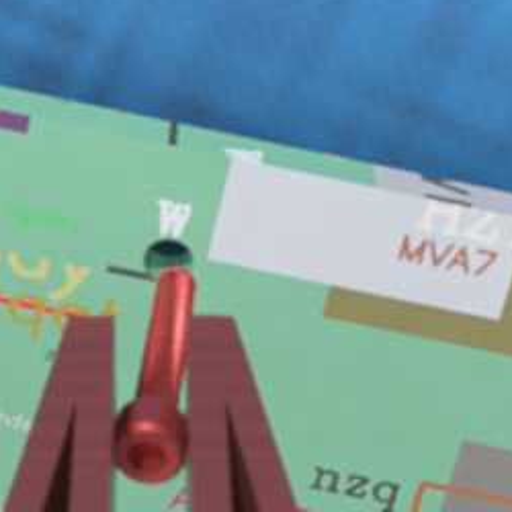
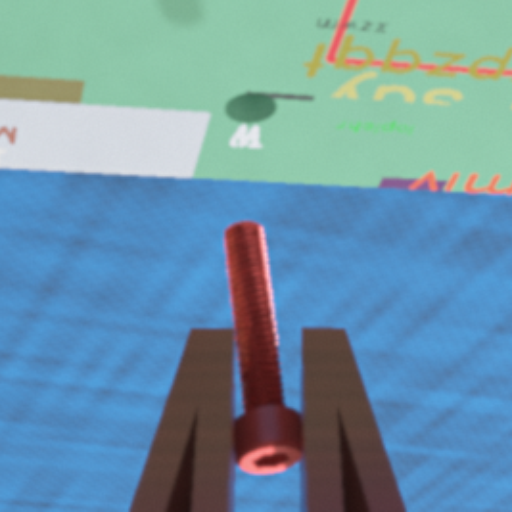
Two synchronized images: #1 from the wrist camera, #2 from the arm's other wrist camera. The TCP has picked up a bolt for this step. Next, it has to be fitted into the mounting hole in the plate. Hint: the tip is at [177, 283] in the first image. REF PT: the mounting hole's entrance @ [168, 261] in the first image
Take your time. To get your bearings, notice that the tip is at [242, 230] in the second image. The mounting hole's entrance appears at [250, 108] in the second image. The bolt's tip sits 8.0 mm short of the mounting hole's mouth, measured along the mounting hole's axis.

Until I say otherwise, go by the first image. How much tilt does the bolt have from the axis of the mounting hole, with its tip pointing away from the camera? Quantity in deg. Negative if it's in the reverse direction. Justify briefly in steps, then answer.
If it were straight, the bolt would be seen about 37° from end-on
It's seen about 38° from end-on
Its rear end leans 38 - 37 = 1° away from the camera, so its tip points towards the camera
Answer: -1
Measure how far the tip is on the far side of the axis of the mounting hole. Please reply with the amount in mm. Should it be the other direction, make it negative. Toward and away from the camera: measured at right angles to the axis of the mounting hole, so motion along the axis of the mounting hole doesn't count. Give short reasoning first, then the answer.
The first image: tip at [177, 283], mounting hole at [168, 261]
The second image: tip at [242, 230], mounting hole at [250, 108]
Let g be the gap along the axis, d the offset away from the first image's camera, and s the offset to the right in the first image
s ≈ 0.8 mm
In the first image it looks 1.5 mm out along the axis: 0.58 g + 0.81 d = 1.5
In the second image it looks 8.8 mm out along the axis: 0.83 g - 0.56 d - 0.05 s = 8.8
Solving: g = 8.0 mm, d = -3.9 mm
Answer: -3.9
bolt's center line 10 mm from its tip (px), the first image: [160, 381]
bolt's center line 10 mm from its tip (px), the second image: [259, 361]
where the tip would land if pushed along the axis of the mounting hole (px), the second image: [238, 137]
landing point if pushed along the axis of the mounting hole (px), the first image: [181, 218]
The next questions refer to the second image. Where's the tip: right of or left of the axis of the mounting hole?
left
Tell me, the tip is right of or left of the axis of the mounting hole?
left
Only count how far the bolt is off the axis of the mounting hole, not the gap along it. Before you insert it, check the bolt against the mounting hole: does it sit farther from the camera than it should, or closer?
Farther
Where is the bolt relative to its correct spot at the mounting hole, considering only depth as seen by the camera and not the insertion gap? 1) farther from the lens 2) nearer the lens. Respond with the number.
1
